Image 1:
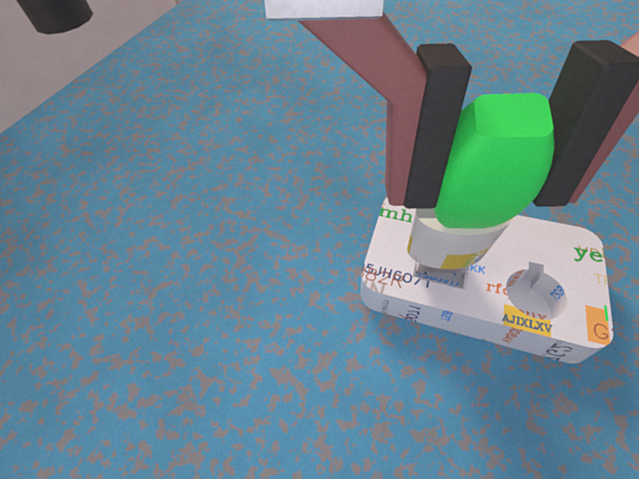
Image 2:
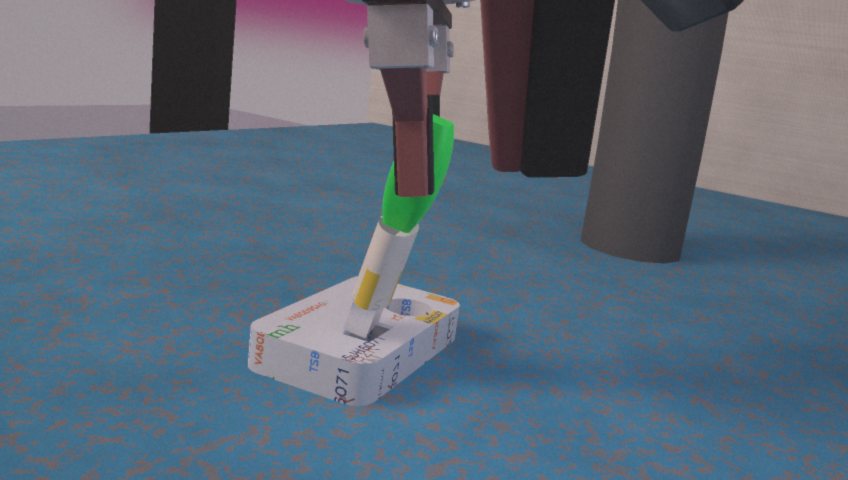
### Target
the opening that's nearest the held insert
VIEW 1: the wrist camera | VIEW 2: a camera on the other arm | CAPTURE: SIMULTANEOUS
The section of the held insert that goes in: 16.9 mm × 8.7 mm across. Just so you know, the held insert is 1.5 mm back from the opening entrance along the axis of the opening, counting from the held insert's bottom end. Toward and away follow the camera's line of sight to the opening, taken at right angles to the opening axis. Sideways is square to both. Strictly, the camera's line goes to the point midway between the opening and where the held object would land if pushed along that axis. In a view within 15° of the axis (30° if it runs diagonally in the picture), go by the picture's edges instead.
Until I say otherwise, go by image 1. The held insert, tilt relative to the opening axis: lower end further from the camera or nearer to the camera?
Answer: Further
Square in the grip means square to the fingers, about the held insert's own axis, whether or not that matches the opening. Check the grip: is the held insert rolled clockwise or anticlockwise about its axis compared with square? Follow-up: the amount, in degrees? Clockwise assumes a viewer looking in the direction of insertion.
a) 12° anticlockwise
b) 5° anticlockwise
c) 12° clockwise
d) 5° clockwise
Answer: d
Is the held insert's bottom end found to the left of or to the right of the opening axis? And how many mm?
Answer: 1.7 mm left
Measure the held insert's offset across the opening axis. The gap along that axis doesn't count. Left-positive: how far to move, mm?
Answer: -1.7 mm
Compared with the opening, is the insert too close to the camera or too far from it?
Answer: Too far
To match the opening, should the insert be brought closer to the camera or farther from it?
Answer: Closer
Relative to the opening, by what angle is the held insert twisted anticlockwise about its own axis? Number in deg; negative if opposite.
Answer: 13
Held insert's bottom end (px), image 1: [439, 262]
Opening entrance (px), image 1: [441, 270]
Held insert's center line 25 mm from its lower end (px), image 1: [452, 236]
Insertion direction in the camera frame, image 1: [0.07, 0.59, 0.81]
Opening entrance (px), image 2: [368, 330]
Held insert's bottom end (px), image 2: [361, 325]
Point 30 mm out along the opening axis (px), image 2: [378, 251]
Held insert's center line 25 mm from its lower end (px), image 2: [383, 265]
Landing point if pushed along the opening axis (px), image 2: [360, 329]
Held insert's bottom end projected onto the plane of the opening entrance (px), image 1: [438, 264]
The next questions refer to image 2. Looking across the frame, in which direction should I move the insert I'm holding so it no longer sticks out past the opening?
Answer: To the right.
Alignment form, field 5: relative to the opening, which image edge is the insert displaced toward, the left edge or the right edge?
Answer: Left edge
